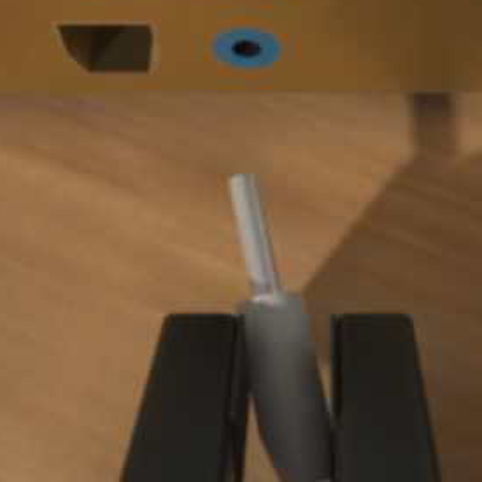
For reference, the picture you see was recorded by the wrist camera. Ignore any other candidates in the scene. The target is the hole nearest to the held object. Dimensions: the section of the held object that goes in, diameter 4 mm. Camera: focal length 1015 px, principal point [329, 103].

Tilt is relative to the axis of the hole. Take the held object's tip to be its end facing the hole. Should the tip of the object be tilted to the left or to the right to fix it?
The tip should be tilted to the right.
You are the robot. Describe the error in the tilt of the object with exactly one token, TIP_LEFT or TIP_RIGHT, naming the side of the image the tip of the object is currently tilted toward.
TIP_LEFT
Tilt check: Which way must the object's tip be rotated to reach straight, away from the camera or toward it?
The tip must be rotated 7° away from the camera.
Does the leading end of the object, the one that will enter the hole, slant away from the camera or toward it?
toward
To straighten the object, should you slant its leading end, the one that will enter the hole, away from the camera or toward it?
away
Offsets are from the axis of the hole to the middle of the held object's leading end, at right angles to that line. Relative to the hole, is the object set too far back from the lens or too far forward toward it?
Too far forward toward the lens, 1 mm.
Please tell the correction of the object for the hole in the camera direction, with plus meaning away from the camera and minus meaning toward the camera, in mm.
+1 mm
